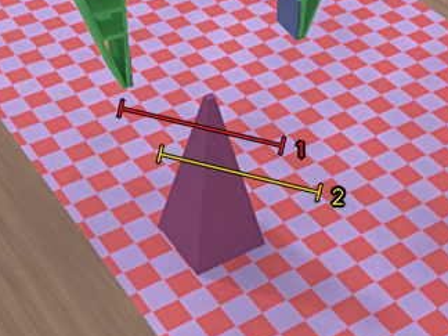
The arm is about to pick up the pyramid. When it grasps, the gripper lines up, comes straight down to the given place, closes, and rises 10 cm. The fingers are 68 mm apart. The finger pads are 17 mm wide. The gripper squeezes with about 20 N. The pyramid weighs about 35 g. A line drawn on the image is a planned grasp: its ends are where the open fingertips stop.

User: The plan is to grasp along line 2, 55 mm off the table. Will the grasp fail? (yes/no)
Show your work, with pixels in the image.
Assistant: Open fingertips: (160, 154) and (318, 192)
Way in: clear.
The fingers overlap it by 17 mm from their tips.
They only catch its edge, so the first finger pushes it aside.
Answer: yes
